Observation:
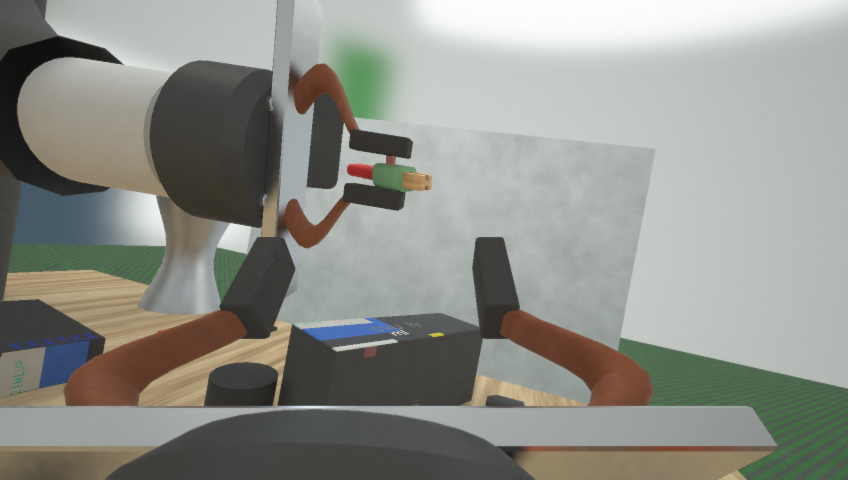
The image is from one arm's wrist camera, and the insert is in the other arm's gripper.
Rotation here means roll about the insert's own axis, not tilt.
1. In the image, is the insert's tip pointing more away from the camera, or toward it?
Toward
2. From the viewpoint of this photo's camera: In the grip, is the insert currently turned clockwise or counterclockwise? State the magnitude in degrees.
Counterclockwise, 9°
